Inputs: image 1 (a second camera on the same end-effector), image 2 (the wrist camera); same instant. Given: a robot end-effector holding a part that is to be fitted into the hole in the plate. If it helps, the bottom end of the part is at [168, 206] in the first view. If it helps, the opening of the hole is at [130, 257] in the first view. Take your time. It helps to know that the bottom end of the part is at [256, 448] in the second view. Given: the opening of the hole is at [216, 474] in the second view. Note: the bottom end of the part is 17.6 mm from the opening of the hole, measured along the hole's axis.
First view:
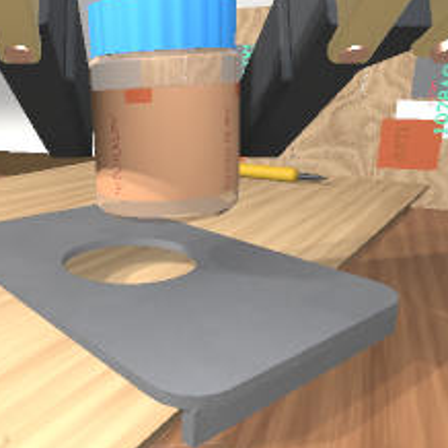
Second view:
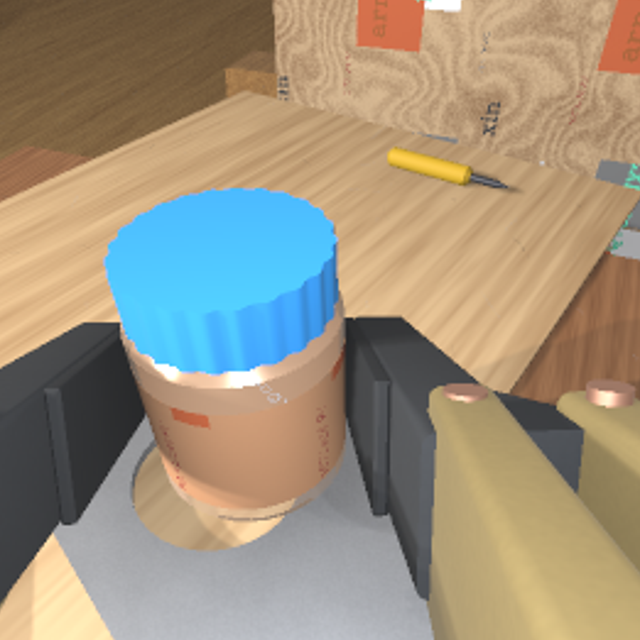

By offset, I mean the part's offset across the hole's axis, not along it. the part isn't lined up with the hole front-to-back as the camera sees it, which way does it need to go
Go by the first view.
back, away from the camera
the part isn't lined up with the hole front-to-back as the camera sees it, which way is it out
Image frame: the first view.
forward, toward the camera
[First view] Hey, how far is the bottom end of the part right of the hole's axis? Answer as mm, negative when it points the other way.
11.3
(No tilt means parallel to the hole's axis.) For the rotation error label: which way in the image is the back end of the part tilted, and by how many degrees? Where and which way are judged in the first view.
Left, 2°
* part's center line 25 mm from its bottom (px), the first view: [165, 116]
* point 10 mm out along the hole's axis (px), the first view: [129, 226]
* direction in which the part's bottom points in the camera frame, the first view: [0.05, 0.95, 0.30]
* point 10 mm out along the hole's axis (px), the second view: [212, 448]
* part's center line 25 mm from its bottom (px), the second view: [242, 367]
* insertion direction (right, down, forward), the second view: [0.02, 0.73, 0.68]
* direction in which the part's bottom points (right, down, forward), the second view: [0.06, 0.74, 0.68]
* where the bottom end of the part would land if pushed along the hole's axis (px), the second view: [261, 495]
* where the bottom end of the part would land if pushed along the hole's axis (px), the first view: [167, 264]
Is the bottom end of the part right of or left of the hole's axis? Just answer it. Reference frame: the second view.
right
